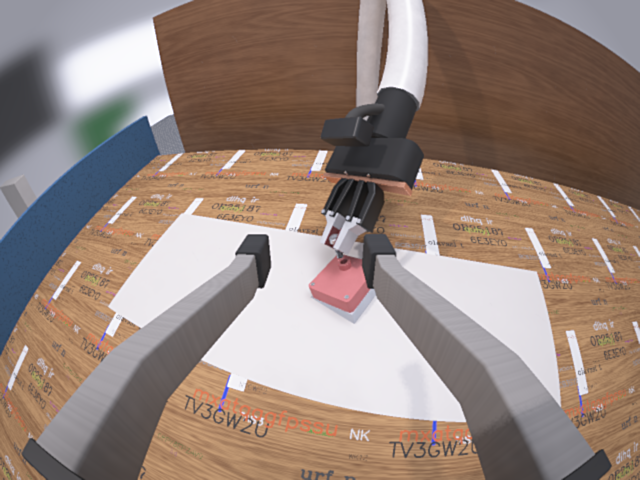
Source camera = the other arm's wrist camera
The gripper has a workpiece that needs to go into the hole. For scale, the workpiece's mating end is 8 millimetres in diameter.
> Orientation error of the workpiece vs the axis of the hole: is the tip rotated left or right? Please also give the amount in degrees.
0°
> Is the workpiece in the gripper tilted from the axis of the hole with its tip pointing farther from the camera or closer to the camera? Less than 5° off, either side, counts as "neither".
neither
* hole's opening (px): (343, 261)
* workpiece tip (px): (340, 256)
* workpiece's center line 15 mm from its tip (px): (337, 246)
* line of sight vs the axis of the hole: 51°
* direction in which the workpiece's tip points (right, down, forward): [0.27, 0.80, 0.54]
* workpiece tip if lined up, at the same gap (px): (341, 255)
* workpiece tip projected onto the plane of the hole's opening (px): (342, 262)
